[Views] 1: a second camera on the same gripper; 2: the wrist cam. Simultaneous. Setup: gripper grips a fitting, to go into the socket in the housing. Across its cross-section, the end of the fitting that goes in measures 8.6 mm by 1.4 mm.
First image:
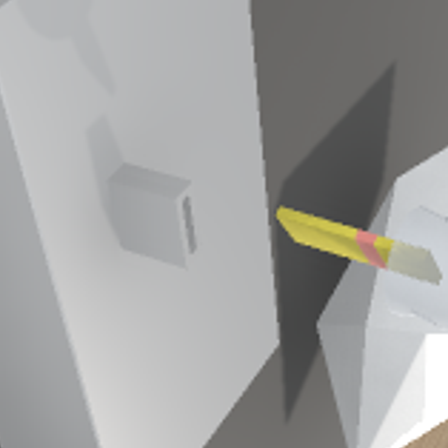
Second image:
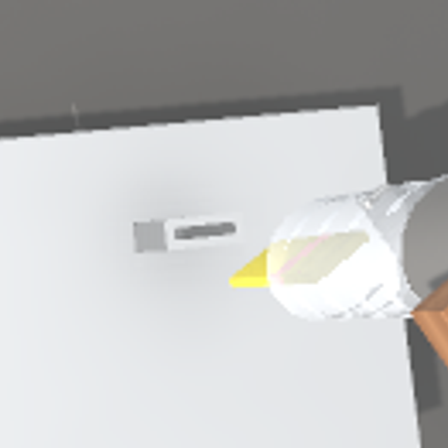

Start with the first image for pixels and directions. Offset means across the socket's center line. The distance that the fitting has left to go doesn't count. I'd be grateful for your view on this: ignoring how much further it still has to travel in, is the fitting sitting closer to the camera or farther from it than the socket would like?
farther
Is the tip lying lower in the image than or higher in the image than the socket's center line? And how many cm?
Higher, 0.4 cm
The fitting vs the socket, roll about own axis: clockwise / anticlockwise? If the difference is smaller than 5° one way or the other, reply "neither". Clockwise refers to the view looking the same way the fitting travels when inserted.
Anticlockwise
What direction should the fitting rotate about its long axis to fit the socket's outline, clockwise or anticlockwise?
Clockwise
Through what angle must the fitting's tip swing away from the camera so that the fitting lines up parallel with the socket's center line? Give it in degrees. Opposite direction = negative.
-1
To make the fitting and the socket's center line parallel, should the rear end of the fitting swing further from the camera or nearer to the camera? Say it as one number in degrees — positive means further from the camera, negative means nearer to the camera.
+1
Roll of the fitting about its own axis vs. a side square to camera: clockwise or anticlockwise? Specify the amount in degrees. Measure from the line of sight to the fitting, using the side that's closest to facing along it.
Clockwise, 17°
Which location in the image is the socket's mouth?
(189, 225)
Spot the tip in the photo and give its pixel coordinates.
(287, 224)
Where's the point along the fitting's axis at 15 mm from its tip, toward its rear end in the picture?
(398, 257)
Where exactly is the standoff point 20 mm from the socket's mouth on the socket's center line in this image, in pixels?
(332, 267)
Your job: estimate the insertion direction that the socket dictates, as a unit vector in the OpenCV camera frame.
[-0.84, -0.29, 0.45]
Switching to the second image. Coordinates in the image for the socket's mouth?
(204, 231)
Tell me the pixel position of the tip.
(254, 264)
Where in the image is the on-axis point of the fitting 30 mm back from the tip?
(397, 250)
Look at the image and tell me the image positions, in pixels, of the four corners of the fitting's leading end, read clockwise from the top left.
(227, 279), (275, 241), (281, 249), (233, 288)
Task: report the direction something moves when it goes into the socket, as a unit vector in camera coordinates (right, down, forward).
[-0.21, 0.07, 0.98]
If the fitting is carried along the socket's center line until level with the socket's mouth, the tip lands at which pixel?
(212, 265)
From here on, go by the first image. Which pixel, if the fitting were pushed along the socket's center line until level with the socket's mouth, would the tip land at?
(208, 202)
